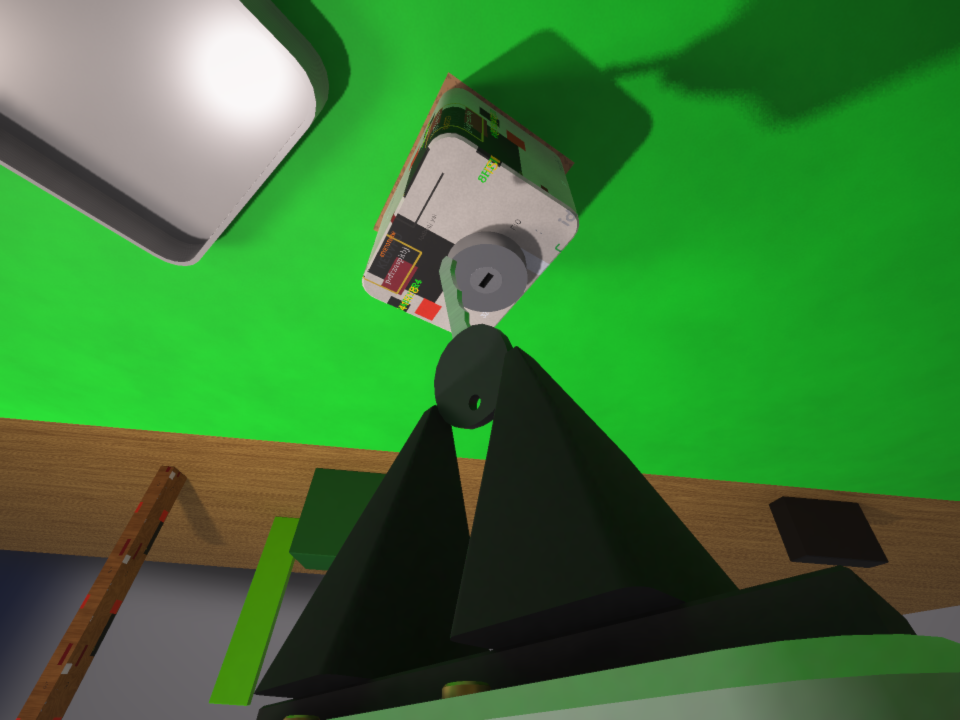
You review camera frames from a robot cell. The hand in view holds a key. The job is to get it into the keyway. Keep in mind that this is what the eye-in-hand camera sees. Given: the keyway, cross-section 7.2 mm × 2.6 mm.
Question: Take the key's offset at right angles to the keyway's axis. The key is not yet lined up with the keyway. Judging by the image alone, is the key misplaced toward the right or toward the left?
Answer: Toward the left

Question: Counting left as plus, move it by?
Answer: -14 mm

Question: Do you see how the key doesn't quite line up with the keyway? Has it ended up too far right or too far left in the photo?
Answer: It's ended up too far left.

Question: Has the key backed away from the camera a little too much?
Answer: No

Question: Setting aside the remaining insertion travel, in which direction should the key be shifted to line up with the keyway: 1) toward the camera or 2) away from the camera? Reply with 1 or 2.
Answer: 2

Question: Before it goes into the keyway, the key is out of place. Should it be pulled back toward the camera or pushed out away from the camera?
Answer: Pushed out

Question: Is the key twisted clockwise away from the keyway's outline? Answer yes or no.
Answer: Yes

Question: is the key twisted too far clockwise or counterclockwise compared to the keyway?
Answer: clockwise

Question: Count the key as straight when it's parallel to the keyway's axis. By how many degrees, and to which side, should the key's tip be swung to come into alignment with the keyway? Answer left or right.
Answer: 13 degrees, right

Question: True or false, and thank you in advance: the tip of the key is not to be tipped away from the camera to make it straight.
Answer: False
